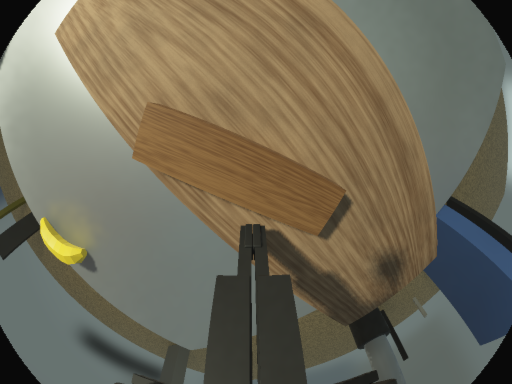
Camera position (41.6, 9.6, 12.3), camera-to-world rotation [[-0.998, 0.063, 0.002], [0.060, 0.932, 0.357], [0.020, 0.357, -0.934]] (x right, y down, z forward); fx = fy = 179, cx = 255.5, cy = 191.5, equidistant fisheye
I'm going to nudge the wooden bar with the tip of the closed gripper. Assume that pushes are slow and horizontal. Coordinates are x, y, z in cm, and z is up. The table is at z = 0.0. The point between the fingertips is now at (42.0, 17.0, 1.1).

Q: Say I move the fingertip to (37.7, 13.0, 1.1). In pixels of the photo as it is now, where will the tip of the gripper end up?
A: (312, 176)

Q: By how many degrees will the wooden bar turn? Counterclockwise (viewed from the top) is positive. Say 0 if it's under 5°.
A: 29
